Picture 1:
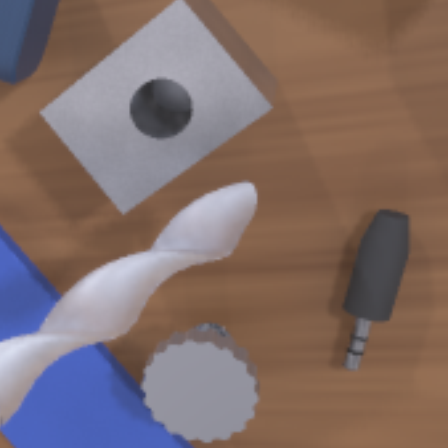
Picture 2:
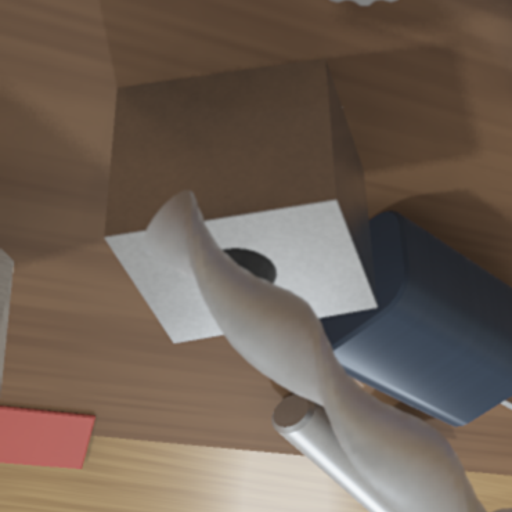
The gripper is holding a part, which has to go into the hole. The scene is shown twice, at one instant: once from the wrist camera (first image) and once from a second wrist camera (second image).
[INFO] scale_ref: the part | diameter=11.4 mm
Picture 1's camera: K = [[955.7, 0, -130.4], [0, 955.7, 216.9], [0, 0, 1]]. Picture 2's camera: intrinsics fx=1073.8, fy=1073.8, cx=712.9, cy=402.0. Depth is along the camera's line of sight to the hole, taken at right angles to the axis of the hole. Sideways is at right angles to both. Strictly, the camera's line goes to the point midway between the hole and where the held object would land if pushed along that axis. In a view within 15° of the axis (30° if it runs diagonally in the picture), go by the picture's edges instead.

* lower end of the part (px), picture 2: (167, 221)

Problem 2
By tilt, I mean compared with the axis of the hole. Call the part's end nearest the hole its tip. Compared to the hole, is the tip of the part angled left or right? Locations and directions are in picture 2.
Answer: Left.

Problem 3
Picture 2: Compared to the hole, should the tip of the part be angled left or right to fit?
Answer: Right.
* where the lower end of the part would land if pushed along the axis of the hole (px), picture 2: (169, 174)
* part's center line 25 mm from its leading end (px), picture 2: (274, 328)
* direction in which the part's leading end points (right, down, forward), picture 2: [-0.72, -0.64, 0.26]
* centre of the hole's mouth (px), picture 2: (238, 272)
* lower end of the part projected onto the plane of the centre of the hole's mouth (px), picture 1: (245, 192)
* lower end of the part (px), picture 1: (242, 205)
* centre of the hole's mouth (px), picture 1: (160, 108)
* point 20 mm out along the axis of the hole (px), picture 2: (239, 367)

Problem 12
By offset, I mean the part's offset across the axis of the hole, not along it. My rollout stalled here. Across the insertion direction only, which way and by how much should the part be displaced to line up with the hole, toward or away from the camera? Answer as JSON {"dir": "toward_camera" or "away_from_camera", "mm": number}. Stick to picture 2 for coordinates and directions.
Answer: {"dir": "away_from_camera", "mm": 20.6}

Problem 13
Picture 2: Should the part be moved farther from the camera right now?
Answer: Yes
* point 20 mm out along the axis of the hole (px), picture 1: (145, 127)
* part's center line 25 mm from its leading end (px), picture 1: (156, 267)
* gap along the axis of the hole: 9.8 mm

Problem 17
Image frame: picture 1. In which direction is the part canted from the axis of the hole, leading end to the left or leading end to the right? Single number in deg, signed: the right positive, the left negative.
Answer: 29

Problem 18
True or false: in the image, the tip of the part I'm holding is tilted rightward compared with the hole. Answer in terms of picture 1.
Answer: True

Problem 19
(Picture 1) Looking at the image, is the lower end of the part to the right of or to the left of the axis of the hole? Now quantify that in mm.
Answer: 17.1 mm right

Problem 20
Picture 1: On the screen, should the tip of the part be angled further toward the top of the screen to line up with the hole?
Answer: No

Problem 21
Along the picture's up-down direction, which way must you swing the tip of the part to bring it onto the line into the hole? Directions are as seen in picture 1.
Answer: Downward
